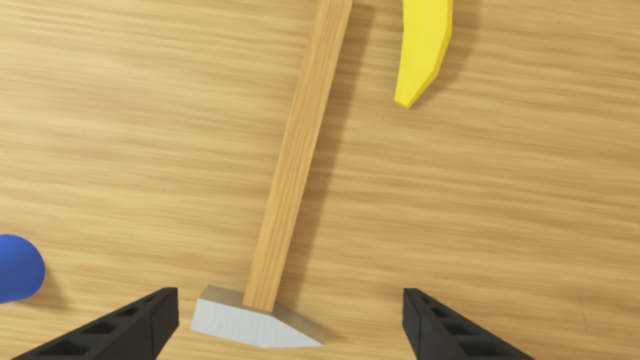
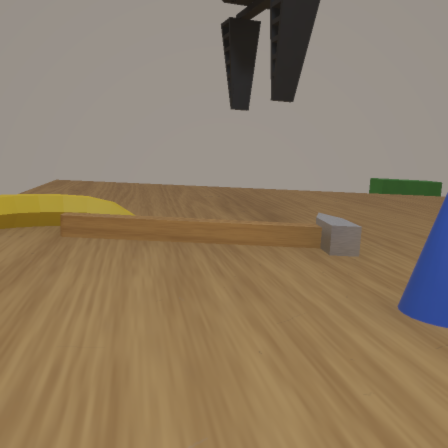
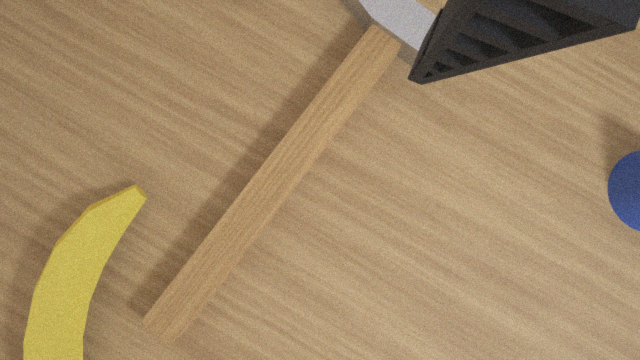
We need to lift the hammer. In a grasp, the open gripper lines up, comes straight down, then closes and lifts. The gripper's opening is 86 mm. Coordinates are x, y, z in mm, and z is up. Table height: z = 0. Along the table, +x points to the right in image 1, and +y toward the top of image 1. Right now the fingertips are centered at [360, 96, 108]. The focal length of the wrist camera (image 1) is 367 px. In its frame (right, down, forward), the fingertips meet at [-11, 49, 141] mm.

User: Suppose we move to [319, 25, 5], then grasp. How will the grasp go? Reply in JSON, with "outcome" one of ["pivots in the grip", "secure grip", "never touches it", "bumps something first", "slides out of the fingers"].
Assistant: {"outcome": "bumps something first"}

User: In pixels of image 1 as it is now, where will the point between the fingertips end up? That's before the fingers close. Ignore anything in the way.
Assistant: [242, 334]
